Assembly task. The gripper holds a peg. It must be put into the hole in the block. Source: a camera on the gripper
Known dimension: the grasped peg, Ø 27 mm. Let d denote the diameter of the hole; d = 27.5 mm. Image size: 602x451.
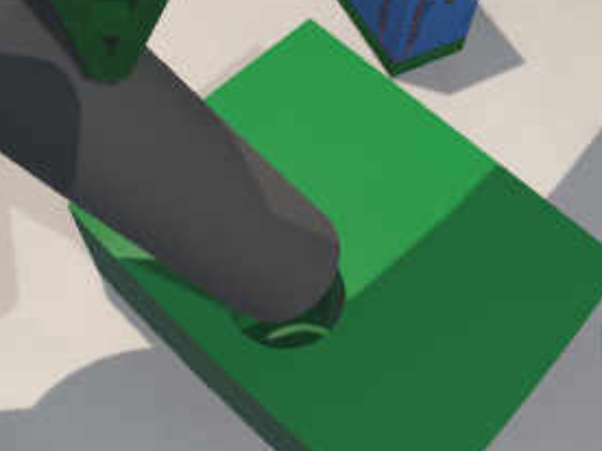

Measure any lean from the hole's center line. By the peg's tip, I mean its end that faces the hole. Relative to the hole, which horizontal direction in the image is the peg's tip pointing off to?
Right
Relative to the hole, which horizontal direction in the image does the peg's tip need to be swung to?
Left
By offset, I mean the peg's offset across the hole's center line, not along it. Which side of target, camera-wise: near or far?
Far.
